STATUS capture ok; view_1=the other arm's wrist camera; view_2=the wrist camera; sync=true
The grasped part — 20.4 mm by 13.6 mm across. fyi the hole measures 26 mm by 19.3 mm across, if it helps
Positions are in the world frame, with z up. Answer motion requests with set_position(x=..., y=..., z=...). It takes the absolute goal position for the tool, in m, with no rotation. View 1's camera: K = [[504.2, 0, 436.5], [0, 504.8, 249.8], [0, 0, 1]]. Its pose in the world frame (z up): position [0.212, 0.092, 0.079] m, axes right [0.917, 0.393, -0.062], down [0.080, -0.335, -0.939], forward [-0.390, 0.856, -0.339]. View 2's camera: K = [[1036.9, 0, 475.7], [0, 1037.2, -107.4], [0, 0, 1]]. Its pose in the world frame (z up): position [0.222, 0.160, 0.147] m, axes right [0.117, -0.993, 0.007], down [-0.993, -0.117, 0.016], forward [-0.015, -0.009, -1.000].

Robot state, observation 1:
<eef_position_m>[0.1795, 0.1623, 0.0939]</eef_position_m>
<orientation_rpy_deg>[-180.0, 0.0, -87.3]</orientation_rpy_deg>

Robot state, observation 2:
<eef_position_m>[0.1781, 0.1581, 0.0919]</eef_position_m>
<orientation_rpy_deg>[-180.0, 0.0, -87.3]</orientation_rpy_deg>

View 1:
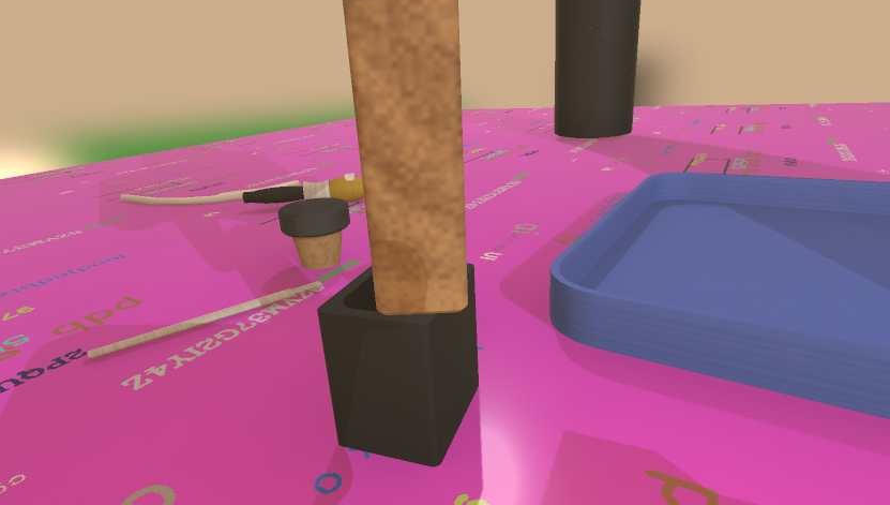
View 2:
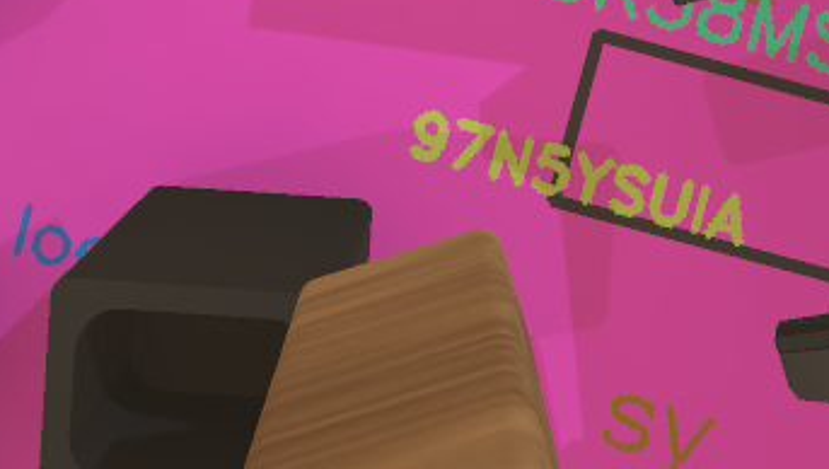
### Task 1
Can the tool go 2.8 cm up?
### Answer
set_position(x=0.1781, y=0.1581, z=0.1199)
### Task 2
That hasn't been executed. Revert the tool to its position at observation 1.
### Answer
set_position(x=0.1795, y=0.1623, z=0.0939)
